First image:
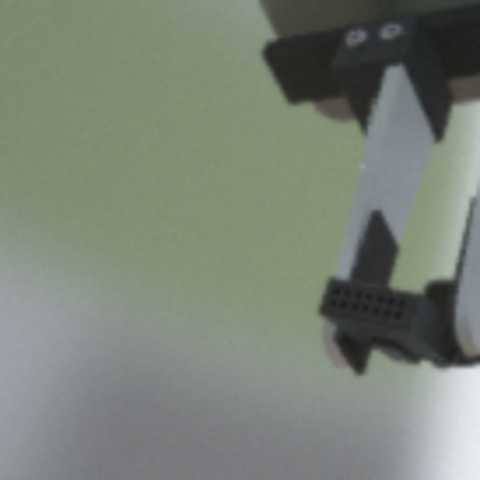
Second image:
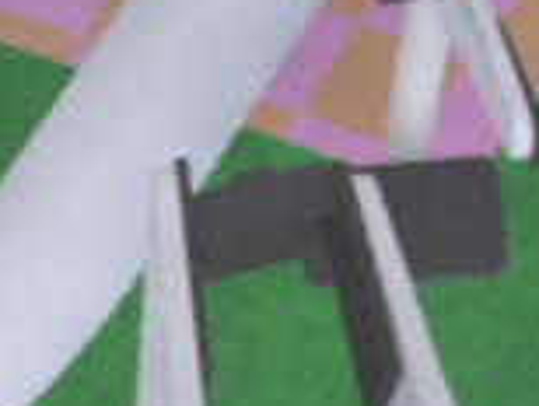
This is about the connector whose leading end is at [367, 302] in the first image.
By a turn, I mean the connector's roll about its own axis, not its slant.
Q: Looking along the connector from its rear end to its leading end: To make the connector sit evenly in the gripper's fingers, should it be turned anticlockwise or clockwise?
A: Clockwise
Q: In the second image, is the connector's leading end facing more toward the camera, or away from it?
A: Away
